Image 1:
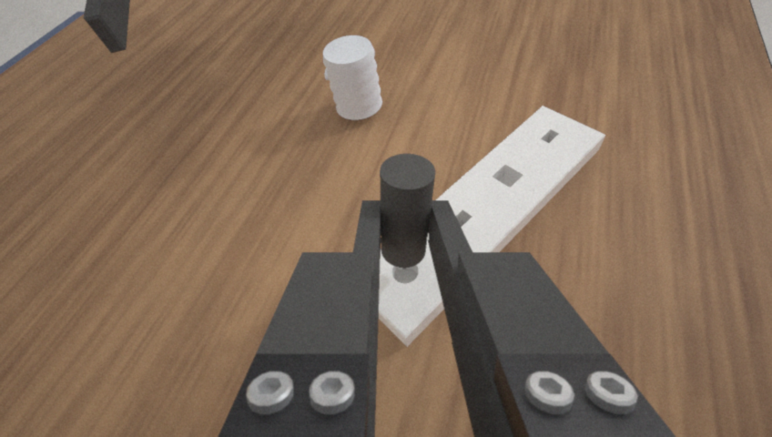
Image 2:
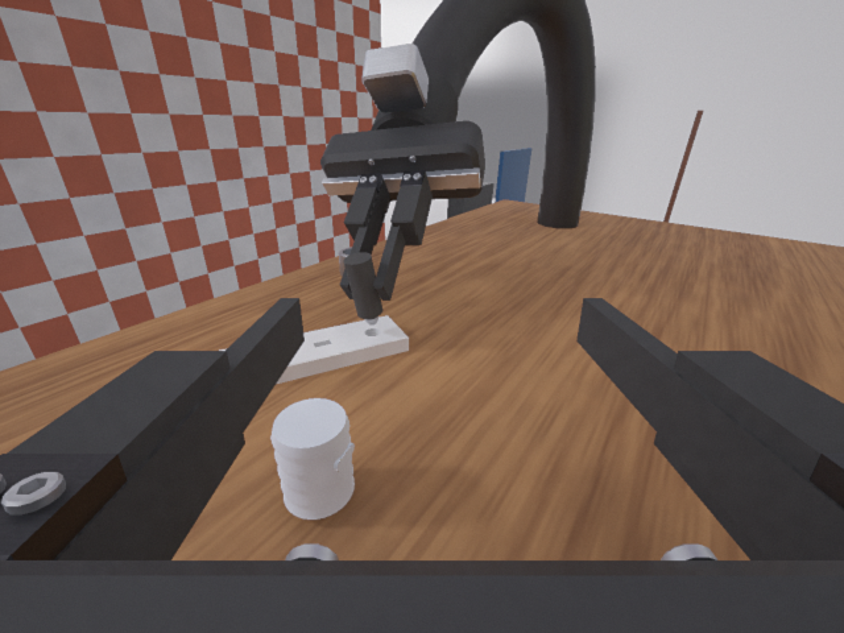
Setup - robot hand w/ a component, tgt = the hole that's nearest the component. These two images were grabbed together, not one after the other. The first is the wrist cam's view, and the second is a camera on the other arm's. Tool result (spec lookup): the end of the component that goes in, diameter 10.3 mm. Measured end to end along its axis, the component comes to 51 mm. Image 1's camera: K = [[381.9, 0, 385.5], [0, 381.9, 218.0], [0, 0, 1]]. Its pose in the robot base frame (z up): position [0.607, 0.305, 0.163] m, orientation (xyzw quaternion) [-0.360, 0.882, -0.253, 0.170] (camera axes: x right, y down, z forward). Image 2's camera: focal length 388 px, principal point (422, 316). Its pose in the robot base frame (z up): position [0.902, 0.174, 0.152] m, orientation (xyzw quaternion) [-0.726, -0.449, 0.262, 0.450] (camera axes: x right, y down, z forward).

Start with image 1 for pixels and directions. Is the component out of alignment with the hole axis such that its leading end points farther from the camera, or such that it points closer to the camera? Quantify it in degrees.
7.3° closer
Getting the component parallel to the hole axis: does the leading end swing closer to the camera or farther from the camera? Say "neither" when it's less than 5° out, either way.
Farther
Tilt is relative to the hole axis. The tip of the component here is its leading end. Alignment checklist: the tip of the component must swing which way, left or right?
right
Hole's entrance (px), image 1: (405, 271)
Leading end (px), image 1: (402, 262)
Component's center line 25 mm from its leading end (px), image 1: (404, 223)
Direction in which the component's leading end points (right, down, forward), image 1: [0.00, 0.68, 0.73]
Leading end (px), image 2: (372, 322)
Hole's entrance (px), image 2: (372, 332)
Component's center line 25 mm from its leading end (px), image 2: (365, 292)
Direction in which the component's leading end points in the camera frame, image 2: [0.13, 0.83, 0.54]
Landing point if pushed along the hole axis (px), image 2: (373, 332)
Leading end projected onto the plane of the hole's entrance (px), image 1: (404, 271)
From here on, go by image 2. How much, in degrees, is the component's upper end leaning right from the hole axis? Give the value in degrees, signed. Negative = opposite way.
-9.4
